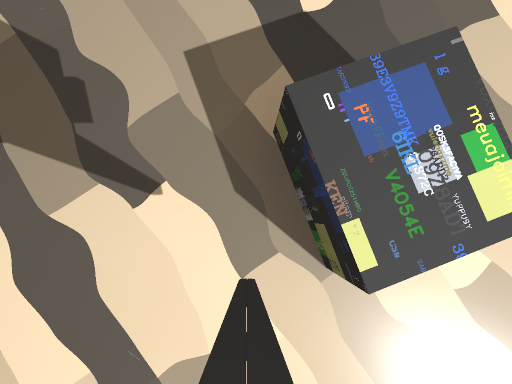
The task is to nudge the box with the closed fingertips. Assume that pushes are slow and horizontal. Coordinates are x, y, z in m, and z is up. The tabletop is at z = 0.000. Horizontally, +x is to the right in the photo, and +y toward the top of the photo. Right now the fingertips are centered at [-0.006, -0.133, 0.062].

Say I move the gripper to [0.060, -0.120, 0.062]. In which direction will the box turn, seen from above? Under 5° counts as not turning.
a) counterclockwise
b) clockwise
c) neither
a
